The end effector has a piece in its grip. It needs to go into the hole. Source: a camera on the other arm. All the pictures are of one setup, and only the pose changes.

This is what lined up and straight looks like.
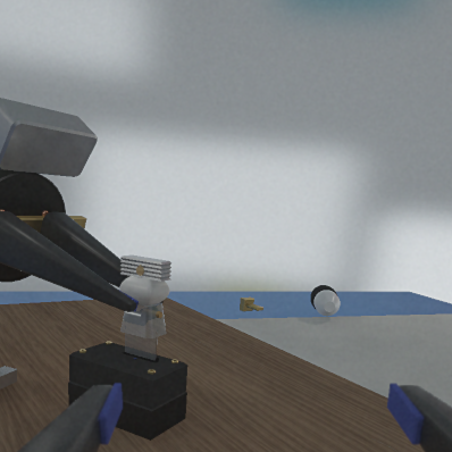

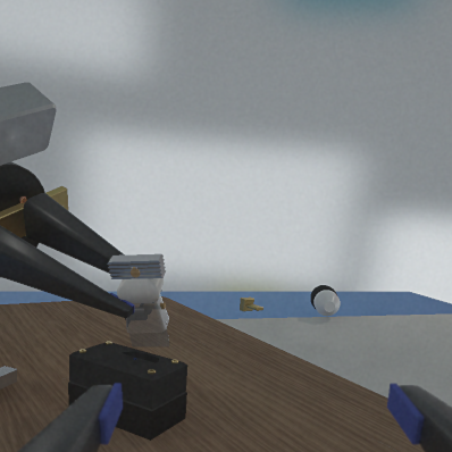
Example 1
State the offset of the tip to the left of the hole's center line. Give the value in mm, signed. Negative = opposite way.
-5

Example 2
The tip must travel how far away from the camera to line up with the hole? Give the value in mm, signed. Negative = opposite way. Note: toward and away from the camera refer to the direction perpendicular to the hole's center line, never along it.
-7

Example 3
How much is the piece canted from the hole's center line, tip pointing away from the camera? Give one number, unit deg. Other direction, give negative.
17.2

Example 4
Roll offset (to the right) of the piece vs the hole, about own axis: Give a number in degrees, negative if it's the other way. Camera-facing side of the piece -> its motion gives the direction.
24.7

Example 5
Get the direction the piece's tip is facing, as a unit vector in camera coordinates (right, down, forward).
[0.08, 0.83, 0.56]

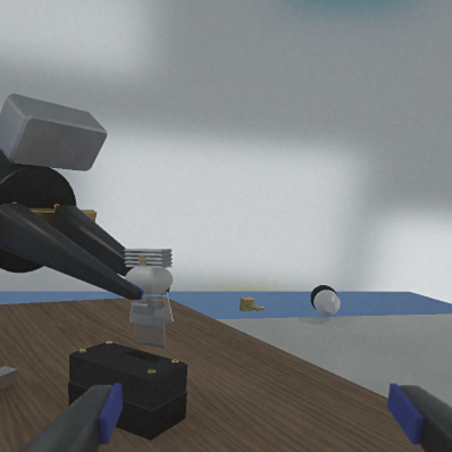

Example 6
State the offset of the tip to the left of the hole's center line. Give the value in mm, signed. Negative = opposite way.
-6

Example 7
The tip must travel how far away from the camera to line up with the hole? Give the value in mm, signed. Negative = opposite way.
-7

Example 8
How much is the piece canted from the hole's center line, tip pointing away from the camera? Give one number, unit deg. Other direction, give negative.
-3.9

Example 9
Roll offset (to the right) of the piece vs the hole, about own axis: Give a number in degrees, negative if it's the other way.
-3.9

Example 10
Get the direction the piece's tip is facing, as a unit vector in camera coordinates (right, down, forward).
[0.02, 0.98, 0.22]

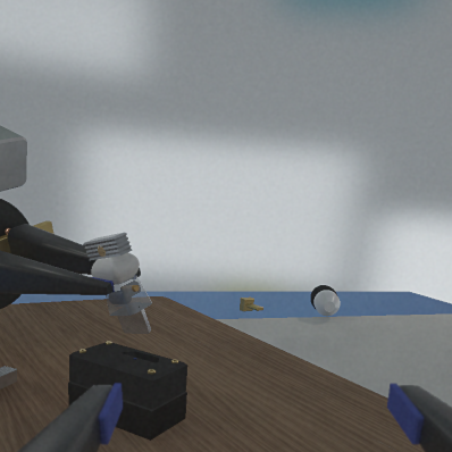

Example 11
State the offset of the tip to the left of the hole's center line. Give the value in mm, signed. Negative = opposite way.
2

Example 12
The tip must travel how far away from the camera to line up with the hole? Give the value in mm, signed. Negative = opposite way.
-2

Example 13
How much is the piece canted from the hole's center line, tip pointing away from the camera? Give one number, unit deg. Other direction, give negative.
1.6

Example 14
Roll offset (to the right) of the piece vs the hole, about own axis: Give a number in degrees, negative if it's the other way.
-8.9

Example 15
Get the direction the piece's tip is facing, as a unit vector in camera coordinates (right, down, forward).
[0.29, 0.90, 0.33]

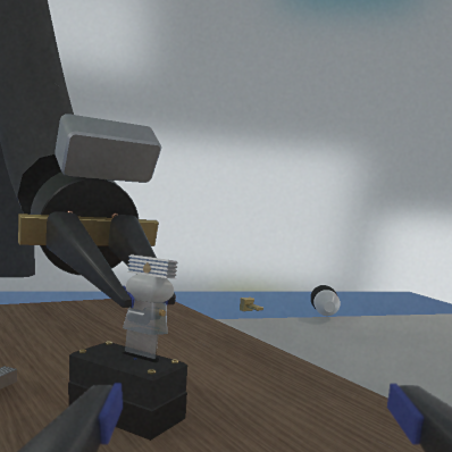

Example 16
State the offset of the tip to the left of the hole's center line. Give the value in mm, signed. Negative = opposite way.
0

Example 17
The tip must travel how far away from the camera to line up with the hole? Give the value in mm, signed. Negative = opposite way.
-1

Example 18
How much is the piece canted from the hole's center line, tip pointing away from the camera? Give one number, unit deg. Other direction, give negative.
-7.9

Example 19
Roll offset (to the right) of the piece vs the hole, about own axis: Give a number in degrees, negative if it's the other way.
-1.8

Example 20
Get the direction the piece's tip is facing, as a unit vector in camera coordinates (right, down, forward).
[-0.13, 0.98, 0.12]

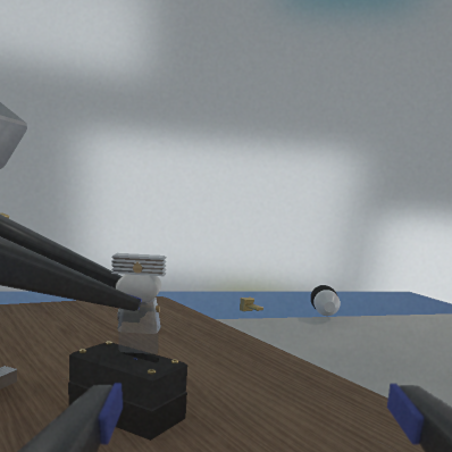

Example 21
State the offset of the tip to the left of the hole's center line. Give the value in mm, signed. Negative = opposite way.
2

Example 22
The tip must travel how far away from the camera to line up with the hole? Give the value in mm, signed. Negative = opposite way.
-2

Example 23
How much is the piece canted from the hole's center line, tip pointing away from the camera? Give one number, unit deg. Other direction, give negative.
1.4

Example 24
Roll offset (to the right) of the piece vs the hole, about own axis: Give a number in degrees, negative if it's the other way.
28.1

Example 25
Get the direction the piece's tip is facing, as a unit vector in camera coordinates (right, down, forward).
[-0.05, 0.95, 0.30]

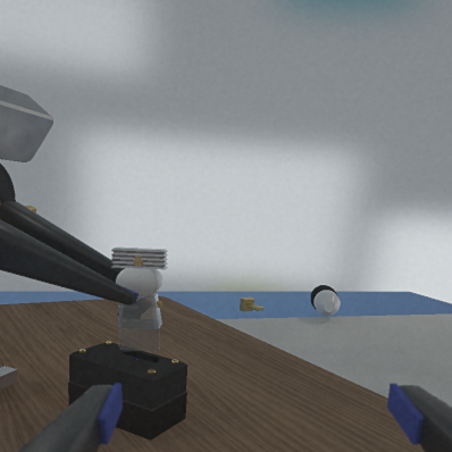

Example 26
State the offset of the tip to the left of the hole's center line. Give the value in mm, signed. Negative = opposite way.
2

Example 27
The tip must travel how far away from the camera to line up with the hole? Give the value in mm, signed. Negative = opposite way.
7

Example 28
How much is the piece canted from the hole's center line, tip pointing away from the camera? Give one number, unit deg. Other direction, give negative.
-1.9

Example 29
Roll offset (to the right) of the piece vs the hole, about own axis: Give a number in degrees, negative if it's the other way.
27.7

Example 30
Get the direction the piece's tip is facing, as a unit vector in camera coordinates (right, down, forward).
[-0.04, 0.97, 0.24]

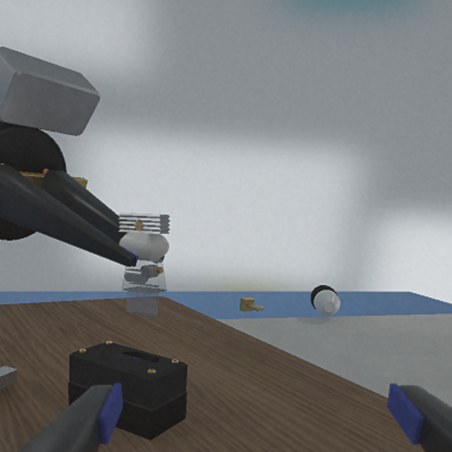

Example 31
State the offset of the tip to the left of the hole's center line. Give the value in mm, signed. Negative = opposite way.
-1

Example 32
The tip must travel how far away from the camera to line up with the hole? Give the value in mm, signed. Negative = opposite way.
-4

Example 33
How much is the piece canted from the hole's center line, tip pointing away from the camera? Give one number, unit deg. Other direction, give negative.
-1.8

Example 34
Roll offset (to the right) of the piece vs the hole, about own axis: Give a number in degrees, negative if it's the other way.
0.0

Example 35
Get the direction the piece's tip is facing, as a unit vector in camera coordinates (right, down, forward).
[-0.03, 0.97, 0.25]
